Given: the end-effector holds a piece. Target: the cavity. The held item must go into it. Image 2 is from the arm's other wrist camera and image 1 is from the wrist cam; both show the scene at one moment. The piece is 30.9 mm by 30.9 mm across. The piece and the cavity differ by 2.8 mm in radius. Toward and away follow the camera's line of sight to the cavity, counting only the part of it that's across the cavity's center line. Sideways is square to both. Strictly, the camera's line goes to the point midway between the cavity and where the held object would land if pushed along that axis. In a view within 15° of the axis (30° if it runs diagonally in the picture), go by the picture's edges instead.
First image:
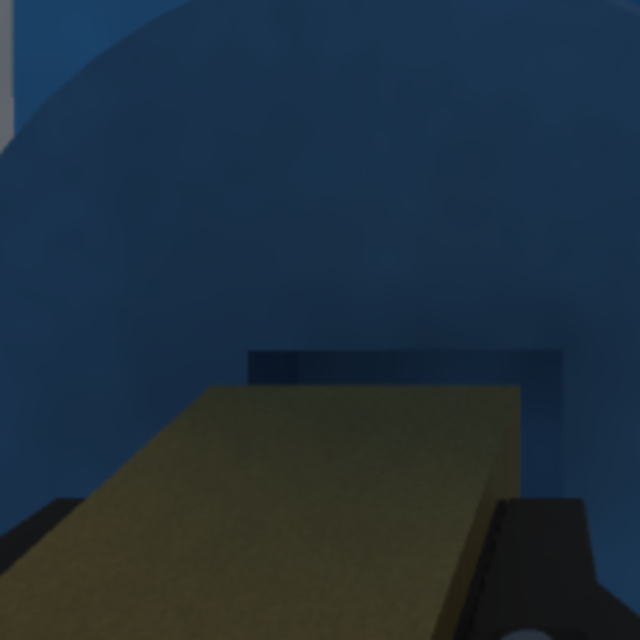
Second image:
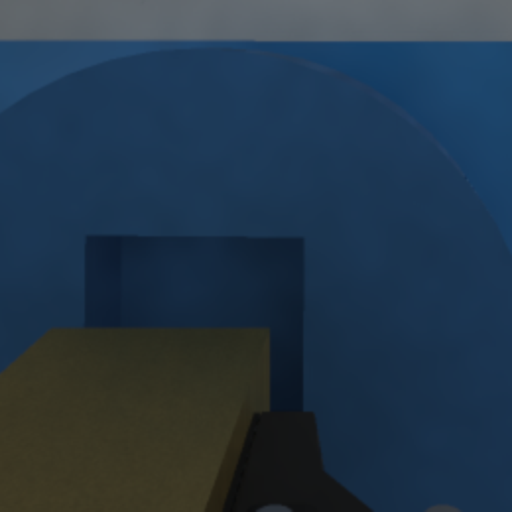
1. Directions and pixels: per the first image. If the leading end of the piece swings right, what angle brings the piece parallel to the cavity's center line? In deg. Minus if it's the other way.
-1.5

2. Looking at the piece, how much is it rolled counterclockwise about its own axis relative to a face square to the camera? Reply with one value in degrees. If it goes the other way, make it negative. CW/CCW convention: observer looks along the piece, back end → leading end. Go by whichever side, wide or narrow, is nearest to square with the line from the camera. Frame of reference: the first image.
28.0

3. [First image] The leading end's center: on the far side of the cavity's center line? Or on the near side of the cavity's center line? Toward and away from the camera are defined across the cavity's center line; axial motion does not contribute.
near side

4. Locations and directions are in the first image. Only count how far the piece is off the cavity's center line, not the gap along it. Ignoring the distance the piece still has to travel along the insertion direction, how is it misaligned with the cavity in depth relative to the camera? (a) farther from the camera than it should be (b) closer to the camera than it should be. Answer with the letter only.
b
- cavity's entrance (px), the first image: (406, 504)
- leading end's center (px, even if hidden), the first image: (369, 533)
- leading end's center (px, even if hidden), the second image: (163, 432)
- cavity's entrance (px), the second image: (193, 347)
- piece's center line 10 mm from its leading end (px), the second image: (132, 490)
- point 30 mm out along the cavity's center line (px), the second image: (98, 494)
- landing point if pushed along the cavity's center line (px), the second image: (192, 382)
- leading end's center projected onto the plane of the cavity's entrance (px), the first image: (407, 456)
